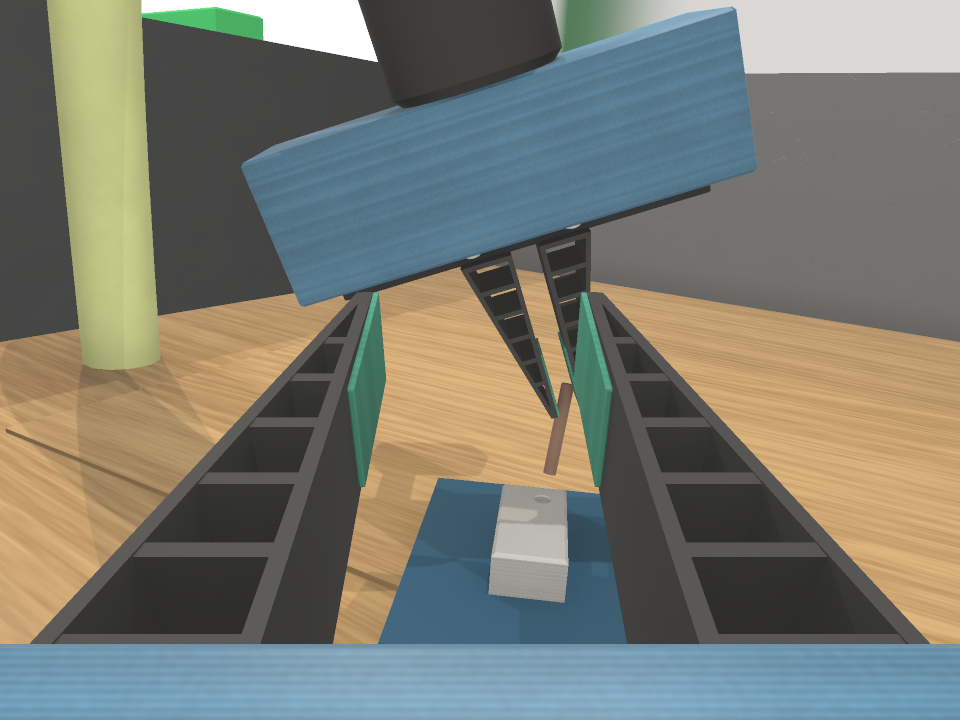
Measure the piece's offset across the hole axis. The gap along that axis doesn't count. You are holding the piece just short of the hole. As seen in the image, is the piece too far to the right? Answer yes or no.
Yes
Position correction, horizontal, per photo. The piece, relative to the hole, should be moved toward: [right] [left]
Left
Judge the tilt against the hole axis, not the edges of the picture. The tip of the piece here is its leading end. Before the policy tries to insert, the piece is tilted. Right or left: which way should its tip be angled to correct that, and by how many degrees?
Right, 6 degrees
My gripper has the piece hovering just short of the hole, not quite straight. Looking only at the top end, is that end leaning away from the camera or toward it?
Away from the camera.
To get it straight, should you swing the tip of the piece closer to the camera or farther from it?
farther
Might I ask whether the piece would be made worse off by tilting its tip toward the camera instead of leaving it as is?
Yes
